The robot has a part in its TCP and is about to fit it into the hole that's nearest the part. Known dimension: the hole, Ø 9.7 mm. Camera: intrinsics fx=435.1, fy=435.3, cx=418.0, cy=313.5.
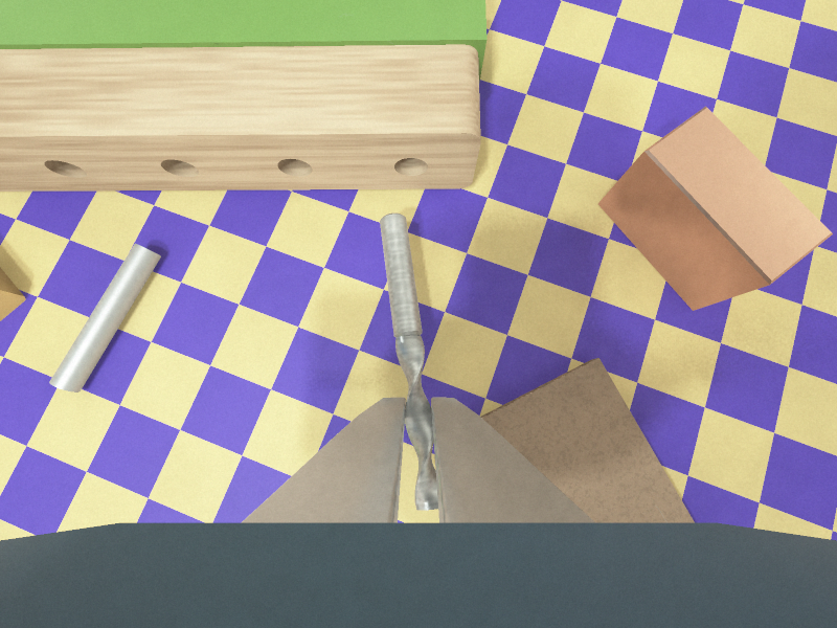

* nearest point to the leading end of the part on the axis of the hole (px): (410, 218)
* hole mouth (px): (411, 167)
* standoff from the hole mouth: 15.7 mm
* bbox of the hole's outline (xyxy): [394, 158, 427, 175]
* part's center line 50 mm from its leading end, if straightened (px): (390, 399)
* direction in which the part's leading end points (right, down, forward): [-0.14, -0.96, 0.24]

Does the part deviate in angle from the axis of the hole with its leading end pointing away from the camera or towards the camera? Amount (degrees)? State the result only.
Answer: away, 3°

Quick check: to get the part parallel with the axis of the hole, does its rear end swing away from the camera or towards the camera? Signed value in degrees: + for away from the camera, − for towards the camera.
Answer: 3

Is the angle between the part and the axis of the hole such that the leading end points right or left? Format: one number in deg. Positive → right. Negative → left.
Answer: -8

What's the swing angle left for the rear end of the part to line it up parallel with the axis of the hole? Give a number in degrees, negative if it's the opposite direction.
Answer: 8
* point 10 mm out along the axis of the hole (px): (410, 199)
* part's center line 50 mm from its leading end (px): (416, 397)
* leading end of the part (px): (392, 218)
